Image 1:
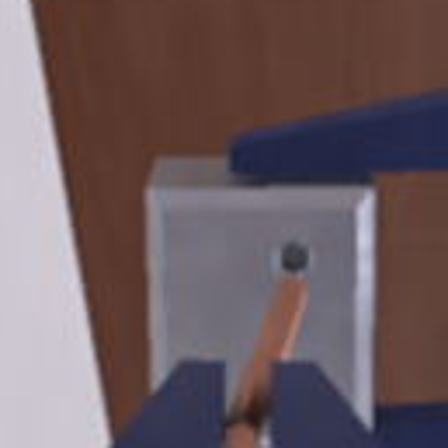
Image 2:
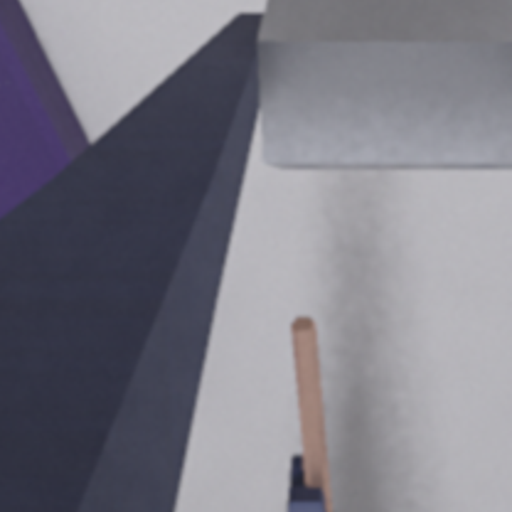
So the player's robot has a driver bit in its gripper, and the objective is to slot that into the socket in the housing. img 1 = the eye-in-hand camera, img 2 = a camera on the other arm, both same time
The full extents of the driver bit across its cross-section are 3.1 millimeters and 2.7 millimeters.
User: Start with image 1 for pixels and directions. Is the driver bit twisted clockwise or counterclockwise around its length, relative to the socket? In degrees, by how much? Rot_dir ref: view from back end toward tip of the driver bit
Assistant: Can't tell exactly from this view: probably between 19.0 degrees clockwise and 9.0 degrees counterclockwise. A closer look or another angle would help.

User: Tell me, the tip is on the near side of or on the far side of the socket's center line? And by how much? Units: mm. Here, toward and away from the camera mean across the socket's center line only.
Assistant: near side, 4.4 mm

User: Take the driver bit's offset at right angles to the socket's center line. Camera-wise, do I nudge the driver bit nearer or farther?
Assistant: farther

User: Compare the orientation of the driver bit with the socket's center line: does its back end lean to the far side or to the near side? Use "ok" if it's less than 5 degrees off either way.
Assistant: ok

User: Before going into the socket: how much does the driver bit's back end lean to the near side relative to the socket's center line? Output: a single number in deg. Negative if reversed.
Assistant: -2.2
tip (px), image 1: [291, 289]
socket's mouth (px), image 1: [294, 259]
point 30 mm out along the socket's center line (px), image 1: [292, 352]
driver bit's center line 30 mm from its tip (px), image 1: [248, 414]
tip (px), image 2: [303, 322]
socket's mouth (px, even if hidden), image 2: [336, 138]
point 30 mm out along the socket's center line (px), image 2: [340, 357]
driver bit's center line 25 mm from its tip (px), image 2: [316, 469]
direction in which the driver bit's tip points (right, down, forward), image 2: [-0.04, -0.87, -0.50]
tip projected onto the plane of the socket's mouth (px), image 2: [297, 138]
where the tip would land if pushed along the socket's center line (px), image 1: [293, 219]
